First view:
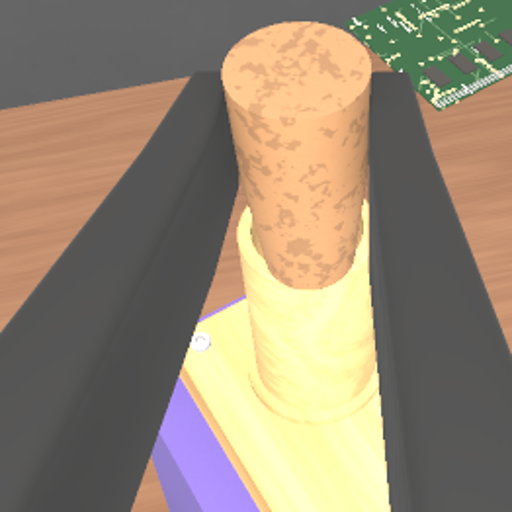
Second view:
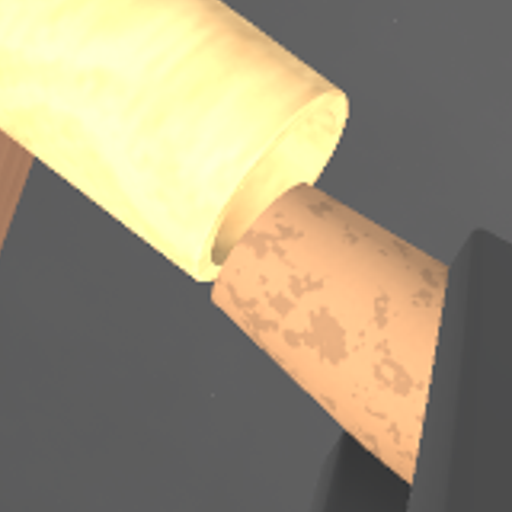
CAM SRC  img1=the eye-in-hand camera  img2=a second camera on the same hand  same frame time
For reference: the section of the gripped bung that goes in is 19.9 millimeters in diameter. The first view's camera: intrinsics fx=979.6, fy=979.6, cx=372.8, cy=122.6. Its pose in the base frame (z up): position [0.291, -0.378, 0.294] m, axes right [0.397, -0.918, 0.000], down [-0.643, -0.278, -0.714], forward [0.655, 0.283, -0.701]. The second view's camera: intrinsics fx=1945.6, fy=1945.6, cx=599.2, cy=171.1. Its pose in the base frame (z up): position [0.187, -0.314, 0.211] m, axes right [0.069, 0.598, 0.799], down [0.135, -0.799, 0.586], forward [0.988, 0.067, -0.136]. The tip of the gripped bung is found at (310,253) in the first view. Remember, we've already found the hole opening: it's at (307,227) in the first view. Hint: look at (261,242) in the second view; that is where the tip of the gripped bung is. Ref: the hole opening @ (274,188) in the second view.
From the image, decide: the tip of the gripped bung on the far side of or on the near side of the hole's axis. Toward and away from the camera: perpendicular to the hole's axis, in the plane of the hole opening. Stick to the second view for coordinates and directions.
Near side
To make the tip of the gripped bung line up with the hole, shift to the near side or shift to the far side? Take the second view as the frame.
Far side
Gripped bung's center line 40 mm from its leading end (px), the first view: (297,79)
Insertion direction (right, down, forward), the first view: [0.00, 0.71, 0.70]
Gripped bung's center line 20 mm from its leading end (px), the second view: (415,359)
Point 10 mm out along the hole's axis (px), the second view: (347,243)
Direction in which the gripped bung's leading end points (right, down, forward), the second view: [-0.80, -0.59, 0.14]
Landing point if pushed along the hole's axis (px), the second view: (227,216)
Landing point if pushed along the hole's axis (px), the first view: (311,269)
